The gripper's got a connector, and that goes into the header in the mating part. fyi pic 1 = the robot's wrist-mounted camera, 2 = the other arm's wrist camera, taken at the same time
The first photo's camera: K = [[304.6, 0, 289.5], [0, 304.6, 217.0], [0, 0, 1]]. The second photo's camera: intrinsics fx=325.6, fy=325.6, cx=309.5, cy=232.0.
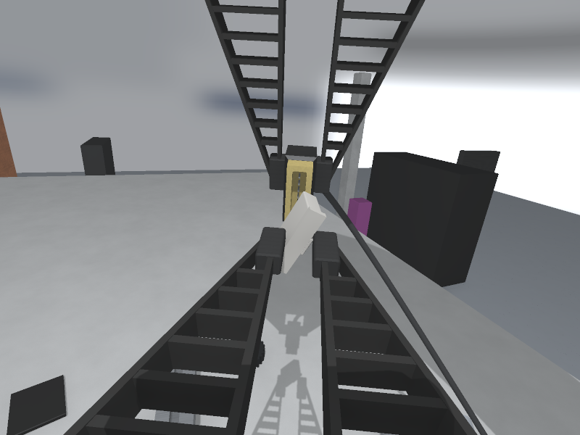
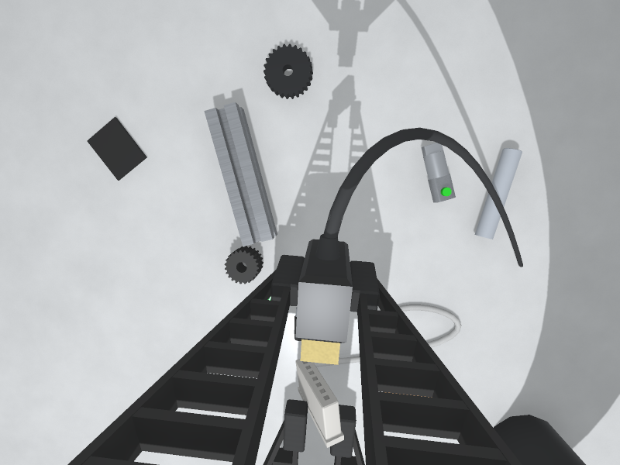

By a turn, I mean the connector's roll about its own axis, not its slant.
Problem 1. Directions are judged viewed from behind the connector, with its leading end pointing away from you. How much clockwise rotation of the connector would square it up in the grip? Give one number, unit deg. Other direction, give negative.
-27
